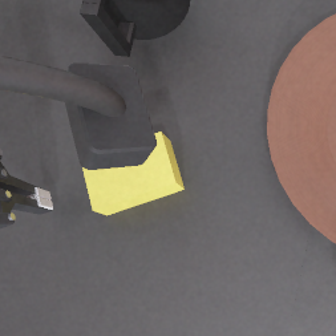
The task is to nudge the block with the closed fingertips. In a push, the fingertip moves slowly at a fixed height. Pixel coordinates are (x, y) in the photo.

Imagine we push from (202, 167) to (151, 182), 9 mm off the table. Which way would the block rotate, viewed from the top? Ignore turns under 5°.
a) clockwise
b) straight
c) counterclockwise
a
